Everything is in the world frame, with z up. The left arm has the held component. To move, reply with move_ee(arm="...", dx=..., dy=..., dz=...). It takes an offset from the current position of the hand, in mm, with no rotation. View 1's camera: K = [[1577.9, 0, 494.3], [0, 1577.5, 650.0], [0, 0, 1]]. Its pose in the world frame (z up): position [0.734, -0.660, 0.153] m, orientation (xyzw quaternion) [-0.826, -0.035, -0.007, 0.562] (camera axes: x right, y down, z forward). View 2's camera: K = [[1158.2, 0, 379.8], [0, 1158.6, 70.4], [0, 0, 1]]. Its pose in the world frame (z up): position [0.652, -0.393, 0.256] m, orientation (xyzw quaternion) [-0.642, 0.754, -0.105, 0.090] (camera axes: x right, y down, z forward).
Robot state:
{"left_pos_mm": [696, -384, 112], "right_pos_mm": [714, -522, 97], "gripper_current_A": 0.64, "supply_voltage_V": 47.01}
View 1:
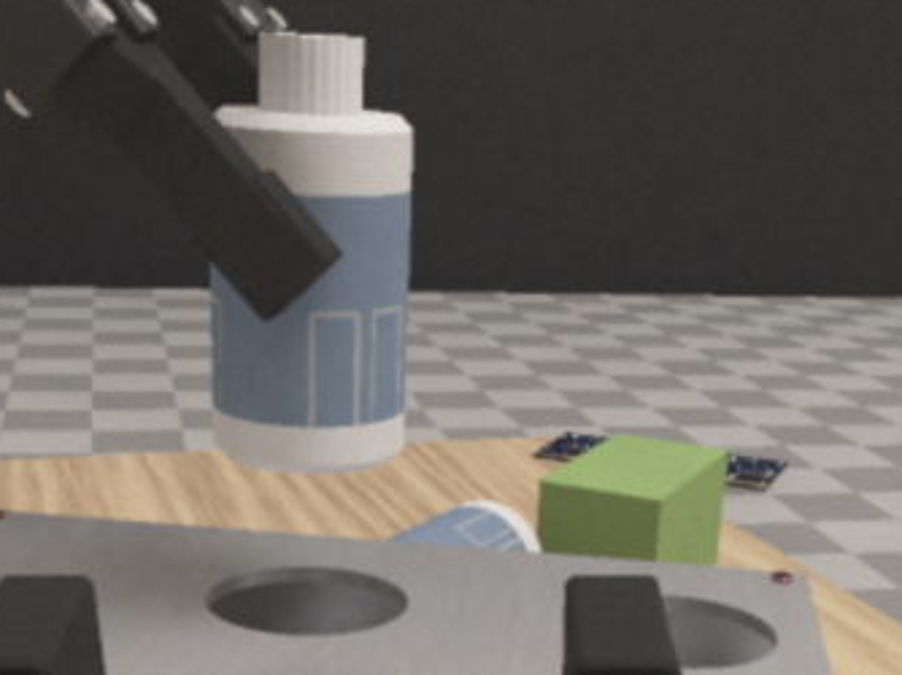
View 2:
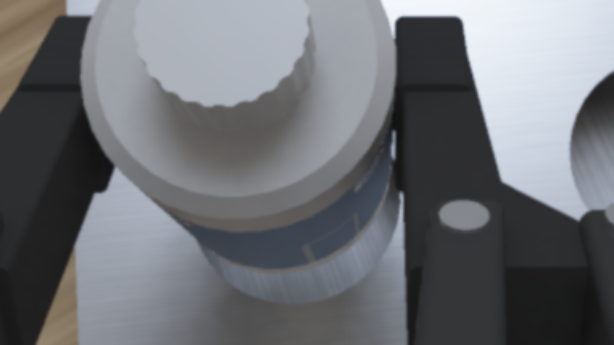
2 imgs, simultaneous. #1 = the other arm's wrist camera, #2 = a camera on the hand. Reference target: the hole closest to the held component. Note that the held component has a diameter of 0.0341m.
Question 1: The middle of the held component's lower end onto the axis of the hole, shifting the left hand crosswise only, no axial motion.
move_ee(arm="left", dx=0, dy=0, dz=0)

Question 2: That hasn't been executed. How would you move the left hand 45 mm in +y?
move_ee(arm="left", dx=0, dy=45, dz=0)
